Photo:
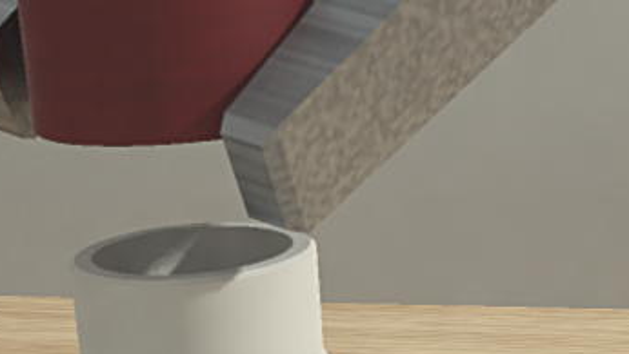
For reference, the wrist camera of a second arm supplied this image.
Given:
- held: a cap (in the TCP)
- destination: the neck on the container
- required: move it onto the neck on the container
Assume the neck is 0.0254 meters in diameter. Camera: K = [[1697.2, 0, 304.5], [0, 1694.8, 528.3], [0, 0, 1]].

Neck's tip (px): [192, 249]
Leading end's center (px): [178, 120]
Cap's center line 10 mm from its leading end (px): [168, 16]
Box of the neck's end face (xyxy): [74, 222, 310, 280]
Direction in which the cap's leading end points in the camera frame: [0.06, 0.92, 0.38]
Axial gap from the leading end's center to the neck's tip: 13.1 mm
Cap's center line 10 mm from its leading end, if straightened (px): [168, 16]
